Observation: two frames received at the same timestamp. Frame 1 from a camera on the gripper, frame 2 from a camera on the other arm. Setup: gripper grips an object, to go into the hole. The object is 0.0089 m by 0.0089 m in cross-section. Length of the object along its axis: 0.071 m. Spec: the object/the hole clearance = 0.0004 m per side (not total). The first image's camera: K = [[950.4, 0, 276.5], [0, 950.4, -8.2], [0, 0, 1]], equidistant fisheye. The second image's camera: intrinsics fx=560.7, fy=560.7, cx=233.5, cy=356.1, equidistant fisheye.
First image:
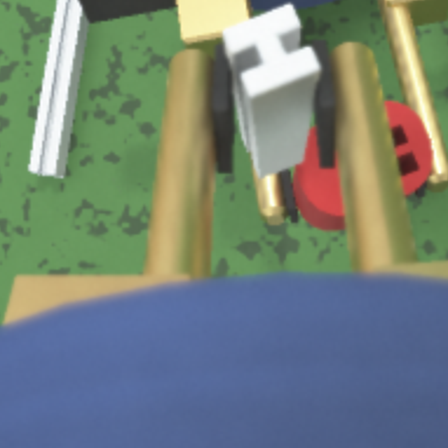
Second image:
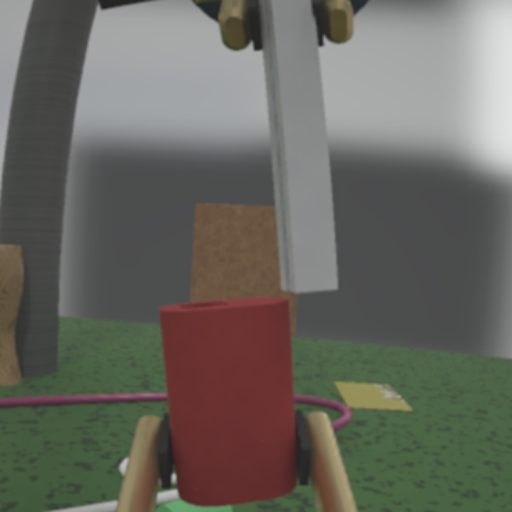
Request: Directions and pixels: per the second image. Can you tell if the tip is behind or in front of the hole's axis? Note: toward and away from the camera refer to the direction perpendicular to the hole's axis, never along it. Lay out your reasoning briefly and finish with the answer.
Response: Tip at (309, 291), hole at (202, 304)
Gap along the axis ≈ 1.8 mm
Pushed straight in, it lands at (309, 300)
Its miss has a component of 1.8 px toward the viewer
Scale that way ≈ 0.45 px/mm
Offset = 1.8 / 0.45 = 4.0 mm
So: In front
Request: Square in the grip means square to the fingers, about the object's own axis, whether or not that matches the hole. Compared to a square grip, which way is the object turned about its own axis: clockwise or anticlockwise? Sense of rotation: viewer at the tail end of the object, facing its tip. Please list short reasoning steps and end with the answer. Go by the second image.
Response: Across its tip, its midline runs from (288, 293) to (329, 289)
Square in the fingers, that would run from (287, 292) to (331, 290)
So it's rolled about 20° anticlockwise
So: Anticlockwise
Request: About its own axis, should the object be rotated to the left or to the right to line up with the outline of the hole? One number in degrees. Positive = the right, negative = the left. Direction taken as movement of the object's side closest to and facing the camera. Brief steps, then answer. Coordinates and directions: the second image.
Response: Across its tip, its midline runs from (288, 293) to (329, 289)
Matched to the hole, that would run from (288, 292) to (329, 289)
So it's rolled about 2° to the right
So: -2
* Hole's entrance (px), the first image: (387, 155)
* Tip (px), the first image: (272, 150)
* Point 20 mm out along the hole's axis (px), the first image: (400, 138)
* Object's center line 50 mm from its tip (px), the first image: (271, 90)
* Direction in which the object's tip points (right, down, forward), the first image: [0.00, 0.33, 0.94]
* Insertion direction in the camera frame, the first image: [0.00, 0.32, 0.95]
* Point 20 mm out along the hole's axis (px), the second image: (195, 209)
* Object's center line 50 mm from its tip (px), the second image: (289, 50)
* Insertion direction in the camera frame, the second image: [0.07, 0.98, 0.19]
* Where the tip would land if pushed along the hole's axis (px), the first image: (272, 151)
